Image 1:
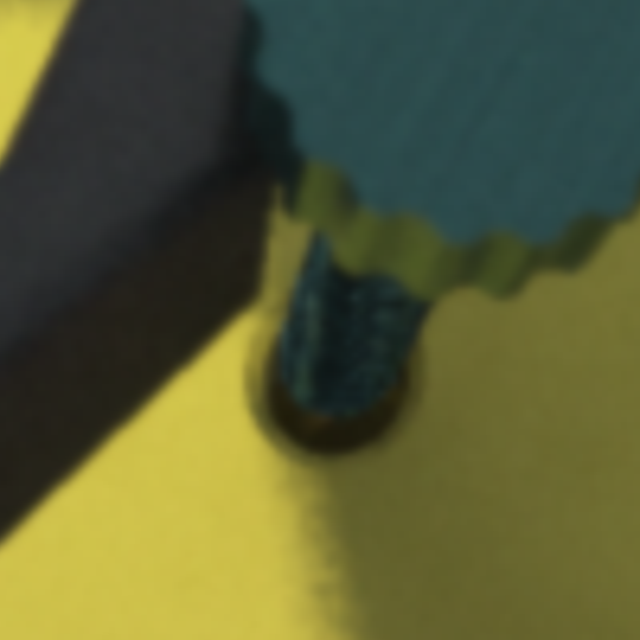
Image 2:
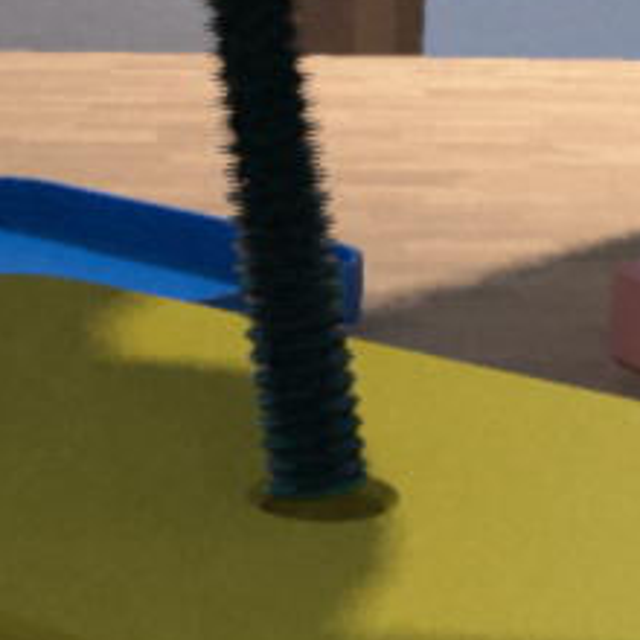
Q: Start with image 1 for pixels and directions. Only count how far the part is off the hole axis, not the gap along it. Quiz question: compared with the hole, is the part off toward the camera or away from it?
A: Away from it
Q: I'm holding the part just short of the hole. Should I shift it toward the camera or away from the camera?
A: I should shift it toward the camera.
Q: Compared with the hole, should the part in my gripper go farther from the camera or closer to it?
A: It should go closer to the camera.
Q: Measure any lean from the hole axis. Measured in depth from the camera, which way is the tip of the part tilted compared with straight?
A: Away from the camera
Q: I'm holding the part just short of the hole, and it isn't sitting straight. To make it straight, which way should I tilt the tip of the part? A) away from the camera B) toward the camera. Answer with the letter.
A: B
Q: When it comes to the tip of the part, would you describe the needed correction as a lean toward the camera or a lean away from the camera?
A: Toward
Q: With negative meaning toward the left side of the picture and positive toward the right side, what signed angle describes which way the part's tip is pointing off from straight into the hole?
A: -8°
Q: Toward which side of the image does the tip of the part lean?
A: Left
